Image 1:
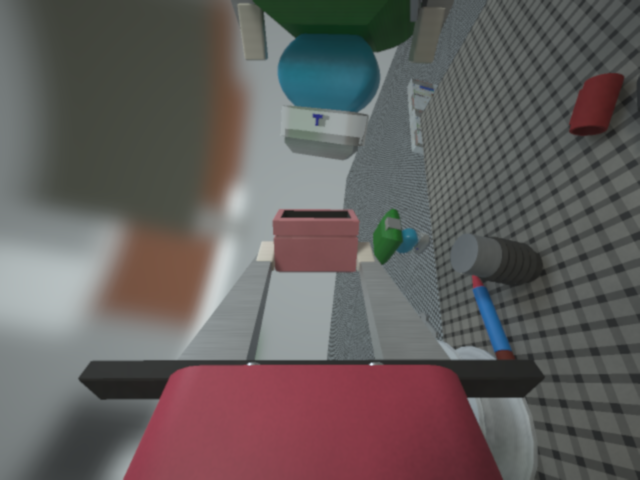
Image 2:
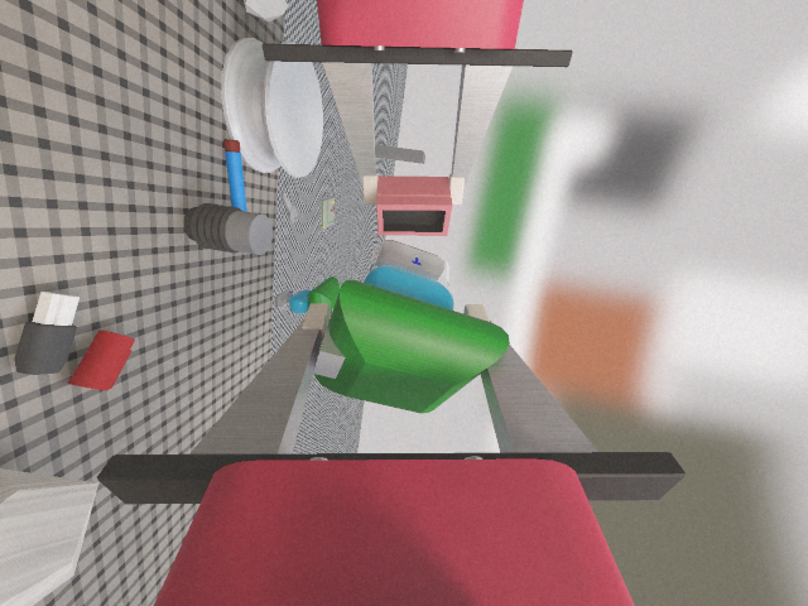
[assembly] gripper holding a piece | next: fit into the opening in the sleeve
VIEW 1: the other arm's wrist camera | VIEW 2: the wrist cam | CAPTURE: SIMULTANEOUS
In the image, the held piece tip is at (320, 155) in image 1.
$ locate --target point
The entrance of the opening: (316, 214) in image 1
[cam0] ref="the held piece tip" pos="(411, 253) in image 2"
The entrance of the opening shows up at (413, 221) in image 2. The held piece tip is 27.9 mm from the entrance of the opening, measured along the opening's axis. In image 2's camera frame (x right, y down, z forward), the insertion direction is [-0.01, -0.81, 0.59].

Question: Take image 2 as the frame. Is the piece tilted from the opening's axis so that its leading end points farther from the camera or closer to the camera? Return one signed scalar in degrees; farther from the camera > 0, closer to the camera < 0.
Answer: 4

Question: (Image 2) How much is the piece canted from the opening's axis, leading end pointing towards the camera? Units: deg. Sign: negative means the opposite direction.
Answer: -4

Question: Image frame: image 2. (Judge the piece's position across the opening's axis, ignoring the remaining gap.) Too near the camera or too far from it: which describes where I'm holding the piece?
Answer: Too near the camera.

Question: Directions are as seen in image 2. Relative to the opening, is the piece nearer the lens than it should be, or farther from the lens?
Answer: Nearer

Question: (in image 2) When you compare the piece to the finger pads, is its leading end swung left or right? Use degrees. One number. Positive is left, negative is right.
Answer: -6

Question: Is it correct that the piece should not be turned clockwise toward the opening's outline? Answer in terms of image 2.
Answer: Yes

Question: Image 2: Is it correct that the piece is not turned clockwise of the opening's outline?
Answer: No

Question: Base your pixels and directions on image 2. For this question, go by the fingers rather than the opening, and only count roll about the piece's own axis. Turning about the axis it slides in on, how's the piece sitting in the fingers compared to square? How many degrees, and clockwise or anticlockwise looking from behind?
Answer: 19 degrees clockwise

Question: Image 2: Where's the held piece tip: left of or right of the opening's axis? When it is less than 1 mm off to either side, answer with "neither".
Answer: left

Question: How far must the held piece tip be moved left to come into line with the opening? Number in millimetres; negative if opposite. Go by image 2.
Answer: -1.7

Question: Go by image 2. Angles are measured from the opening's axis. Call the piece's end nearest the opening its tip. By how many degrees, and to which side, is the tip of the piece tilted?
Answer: 5° to the right
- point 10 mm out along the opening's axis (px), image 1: (316, 194)
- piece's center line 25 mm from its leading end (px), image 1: (327, 92)
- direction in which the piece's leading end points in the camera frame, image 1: [-0.11, 0.91, 0.41]
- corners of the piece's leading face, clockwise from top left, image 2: (391, 239), (436, 255), (429, 267), (386, 252)
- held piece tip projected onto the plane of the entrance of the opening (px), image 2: (410, 217)
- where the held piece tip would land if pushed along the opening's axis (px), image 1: (320, 215)

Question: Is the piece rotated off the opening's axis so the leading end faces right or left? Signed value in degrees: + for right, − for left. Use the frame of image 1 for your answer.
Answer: -6

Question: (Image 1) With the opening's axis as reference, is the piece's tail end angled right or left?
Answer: right
